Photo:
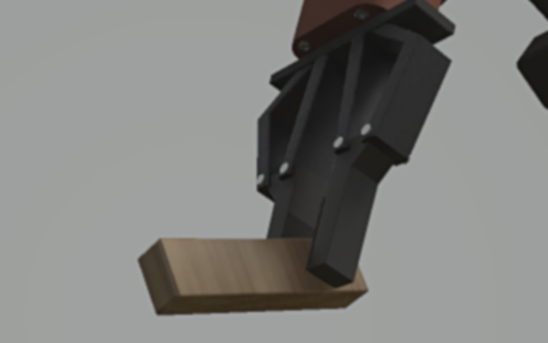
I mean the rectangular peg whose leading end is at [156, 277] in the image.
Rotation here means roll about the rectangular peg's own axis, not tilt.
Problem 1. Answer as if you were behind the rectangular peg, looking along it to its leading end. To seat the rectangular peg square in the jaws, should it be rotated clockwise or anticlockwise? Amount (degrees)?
14° anticlockwise
